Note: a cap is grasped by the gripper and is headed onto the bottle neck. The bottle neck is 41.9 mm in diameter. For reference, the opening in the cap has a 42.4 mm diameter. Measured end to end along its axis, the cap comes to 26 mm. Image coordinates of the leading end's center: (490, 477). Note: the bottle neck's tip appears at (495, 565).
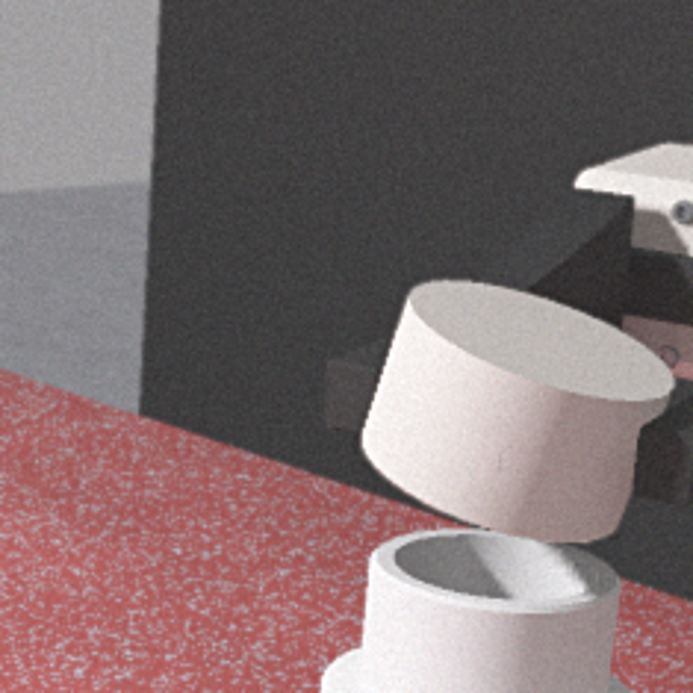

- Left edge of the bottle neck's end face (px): (376, 553)

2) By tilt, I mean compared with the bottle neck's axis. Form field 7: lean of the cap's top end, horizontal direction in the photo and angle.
Right, 13°

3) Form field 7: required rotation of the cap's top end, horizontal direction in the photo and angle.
Left, 13°

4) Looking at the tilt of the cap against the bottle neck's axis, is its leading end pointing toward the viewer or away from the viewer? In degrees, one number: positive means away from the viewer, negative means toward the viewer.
+6

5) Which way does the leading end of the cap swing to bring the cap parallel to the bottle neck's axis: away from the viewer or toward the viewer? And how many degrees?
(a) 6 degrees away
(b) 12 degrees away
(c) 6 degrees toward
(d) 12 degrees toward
c
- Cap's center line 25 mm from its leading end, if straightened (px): (505, 330)
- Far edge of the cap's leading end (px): (498, 432)

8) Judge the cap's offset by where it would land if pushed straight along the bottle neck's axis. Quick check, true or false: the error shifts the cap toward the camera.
False

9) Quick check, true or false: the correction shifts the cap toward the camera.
True
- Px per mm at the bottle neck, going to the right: 6.0
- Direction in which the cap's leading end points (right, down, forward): [-0.27, 0.86, 0.44]
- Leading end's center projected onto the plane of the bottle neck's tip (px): (481, 556)
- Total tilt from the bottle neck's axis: 14 degrees
